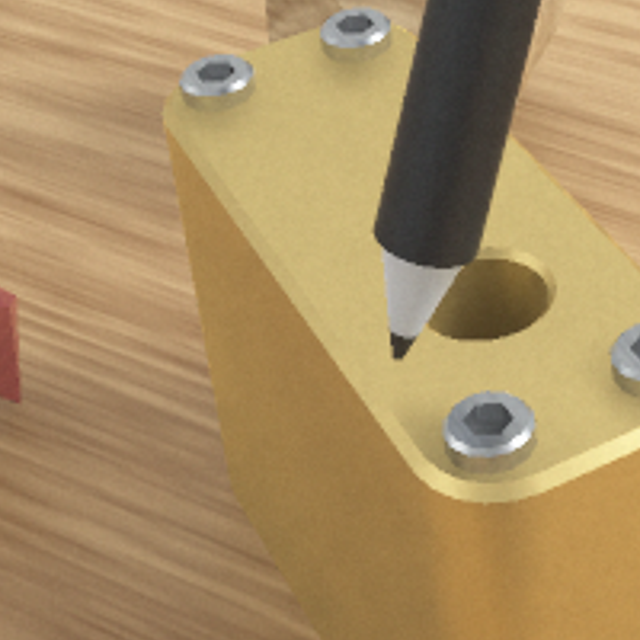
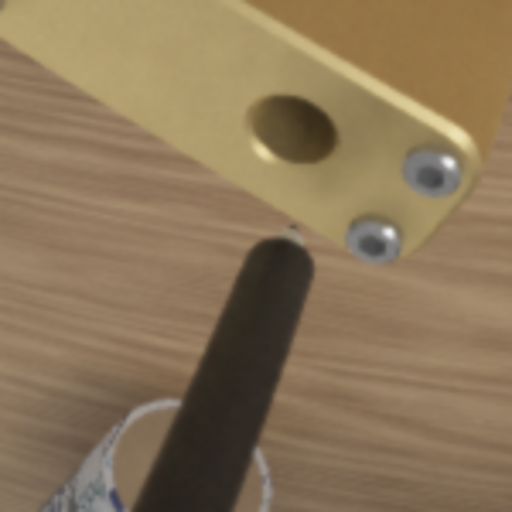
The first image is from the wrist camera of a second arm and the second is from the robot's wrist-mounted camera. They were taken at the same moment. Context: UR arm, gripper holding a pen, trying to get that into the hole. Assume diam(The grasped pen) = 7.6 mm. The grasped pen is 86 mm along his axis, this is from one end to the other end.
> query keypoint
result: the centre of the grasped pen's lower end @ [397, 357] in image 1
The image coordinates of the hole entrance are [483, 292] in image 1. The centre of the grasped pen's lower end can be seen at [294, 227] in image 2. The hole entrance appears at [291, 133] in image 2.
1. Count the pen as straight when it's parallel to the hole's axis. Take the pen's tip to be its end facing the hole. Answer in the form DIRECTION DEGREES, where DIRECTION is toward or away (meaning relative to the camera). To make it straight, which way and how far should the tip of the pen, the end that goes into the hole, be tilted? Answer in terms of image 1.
away 7
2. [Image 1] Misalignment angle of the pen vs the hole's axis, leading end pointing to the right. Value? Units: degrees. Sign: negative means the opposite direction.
-18
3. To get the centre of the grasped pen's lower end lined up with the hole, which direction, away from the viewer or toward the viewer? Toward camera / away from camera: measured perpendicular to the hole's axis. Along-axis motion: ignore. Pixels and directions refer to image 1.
Away
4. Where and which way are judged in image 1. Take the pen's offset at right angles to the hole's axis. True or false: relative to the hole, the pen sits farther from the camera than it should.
False
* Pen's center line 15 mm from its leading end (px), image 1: [442, 173]
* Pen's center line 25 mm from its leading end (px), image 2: [251, 341]
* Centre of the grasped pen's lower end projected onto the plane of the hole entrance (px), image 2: [302, 211]
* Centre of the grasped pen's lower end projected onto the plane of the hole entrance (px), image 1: [401, 388]
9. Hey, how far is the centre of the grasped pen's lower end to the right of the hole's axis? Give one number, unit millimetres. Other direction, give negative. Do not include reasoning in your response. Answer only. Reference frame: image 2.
+5
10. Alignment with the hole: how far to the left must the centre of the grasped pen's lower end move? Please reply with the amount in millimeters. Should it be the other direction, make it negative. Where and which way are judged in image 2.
+5
